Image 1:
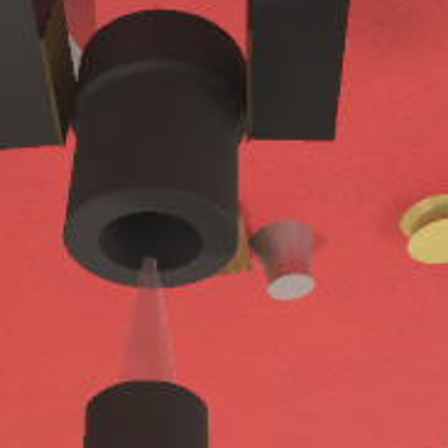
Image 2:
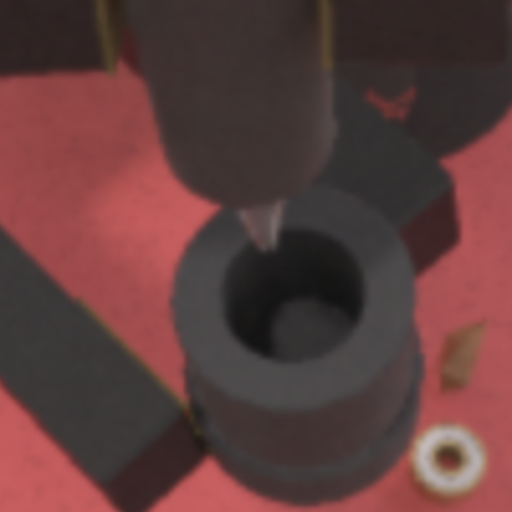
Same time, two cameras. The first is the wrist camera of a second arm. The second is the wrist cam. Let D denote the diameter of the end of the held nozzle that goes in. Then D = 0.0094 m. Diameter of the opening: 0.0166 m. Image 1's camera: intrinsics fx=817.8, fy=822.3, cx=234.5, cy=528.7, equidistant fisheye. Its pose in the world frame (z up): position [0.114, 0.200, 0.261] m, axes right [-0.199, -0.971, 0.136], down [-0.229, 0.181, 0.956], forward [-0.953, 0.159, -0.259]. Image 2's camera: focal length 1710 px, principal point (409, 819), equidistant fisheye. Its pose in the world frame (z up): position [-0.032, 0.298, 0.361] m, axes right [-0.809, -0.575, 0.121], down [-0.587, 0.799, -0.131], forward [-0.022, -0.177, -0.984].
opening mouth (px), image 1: (150, 243)
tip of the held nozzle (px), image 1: (149, 260)
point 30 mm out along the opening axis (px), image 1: (141, 415)
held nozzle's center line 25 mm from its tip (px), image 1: (146, 408)
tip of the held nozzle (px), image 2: (265, 242)
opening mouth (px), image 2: (292, 294)
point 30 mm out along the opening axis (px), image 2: (277, 188)
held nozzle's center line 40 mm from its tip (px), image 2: (235, 57)
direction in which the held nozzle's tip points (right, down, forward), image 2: [-0.01, 0.10, 0.99]
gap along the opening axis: 0.65 cm
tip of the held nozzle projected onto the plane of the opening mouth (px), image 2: (269, 263)
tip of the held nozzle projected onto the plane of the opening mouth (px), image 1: (151, 226)

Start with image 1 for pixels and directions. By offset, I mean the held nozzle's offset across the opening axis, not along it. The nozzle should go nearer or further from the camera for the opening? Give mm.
Further, 4.6 mm.

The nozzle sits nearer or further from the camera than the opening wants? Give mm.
Nearer, 4.6 mm.

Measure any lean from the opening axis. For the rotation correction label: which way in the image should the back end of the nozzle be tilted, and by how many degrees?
Left, 2°

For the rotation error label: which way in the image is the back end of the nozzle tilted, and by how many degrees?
Right, 2°

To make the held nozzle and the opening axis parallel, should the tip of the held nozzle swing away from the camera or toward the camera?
toward

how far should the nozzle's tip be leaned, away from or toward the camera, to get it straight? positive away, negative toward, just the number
-3°
